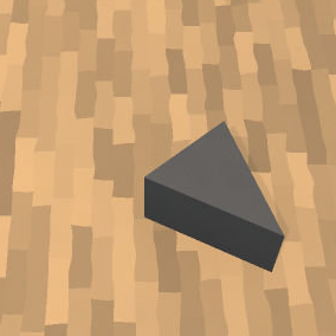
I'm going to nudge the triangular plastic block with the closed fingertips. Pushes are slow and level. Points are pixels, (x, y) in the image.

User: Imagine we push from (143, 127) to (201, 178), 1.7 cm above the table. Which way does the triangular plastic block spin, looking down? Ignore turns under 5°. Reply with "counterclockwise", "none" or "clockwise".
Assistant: none
